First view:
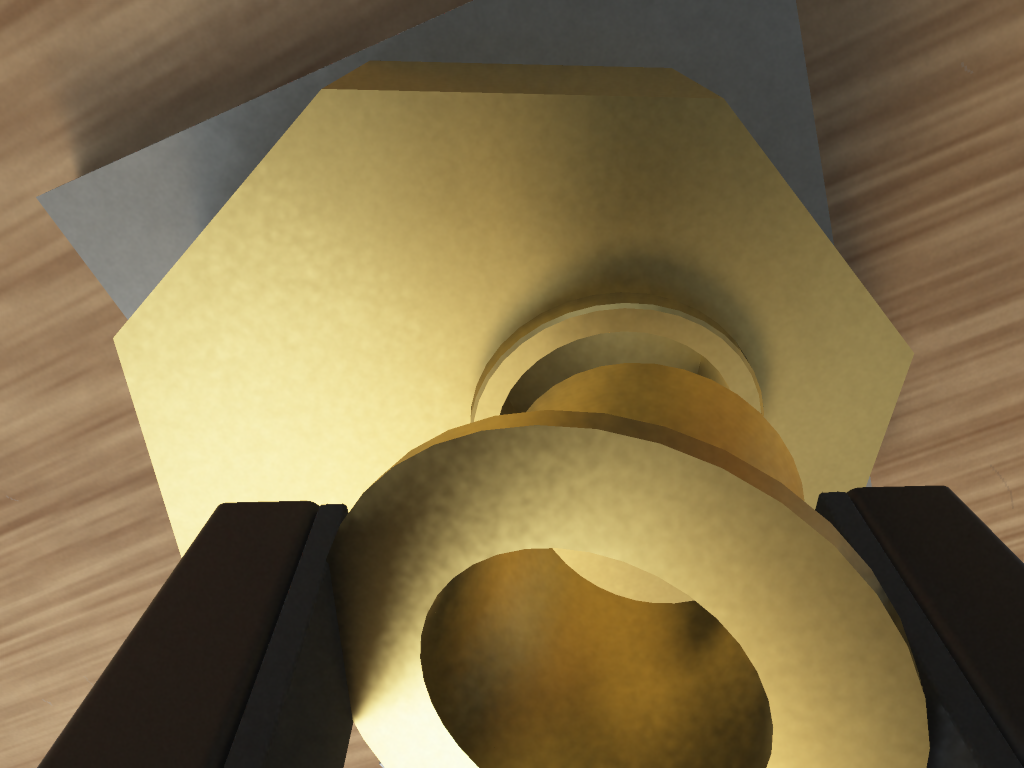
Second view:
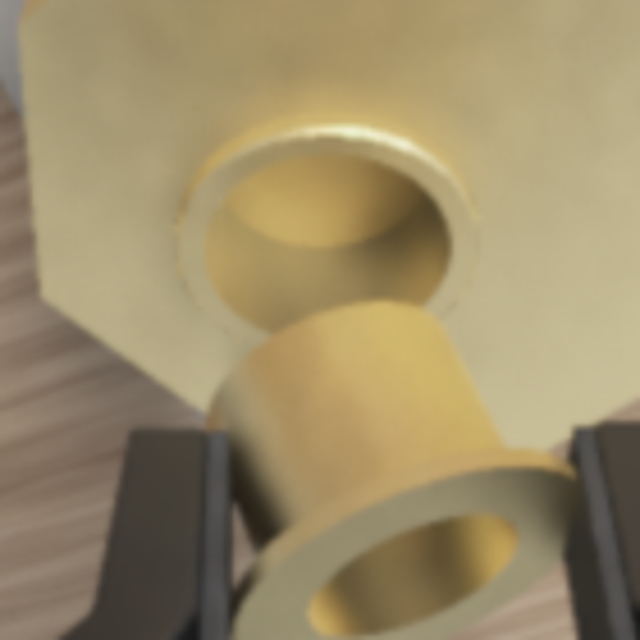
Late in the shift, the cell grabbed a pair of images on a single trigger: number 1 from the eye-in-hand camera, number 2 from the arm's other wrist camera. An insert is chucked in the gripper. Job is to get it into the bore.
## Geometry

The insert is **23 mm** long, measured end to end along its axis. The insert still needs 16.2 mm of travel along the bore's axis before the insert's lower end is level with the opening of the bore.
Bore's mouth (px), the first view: (616, 438)
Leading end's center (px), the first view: (643, 503)
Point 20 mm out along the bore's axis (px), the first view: (645, 571)
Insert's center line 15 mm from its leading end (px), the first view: (609, 612)
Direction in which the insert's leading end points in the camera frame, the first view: [0.32, -0.35, 0.88]
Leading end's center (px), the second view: (330, 389)
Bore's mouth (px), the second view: (328, 254)
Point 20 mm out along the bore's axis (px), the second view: (333, 385)
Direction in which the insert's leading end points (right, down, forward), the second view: [-0.35, -0.76, 0.54]
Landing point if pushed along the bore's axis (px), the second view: (326, 284)
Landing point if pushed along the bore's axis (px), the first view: (619, 405)
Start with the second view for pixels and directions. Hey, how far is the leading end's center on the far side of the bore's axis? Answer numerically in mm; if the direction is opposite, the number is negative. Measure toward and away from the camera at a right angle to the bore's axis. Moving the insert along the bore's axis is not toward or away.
4
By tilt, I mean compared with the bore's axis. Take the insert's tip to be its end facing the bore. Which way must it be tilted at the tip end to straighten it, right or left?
right
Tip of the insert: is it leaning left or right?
Left.
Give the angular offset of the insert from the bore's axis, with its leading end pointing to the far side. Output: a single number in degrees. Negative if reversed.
-10
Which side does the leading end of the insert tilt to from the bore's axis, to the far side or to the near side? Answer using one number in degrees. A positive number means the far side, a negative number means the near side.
-10
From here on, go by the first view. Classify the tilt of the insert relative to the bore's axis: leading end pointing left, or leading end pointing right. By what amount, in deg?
16° right
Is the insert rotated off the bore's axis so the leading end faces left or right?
Right
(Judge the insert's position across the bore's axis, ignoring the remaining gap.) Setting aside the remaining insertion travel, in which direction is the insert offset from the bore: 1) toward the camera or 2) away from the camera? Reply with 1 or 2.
1
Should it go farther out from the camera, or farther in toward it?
Farther out from the camera, 4 mm.
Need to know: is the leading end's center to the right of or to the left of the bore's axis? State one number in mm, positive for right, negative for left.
1
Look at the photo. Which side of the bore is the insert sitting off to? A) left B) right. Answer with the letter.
B
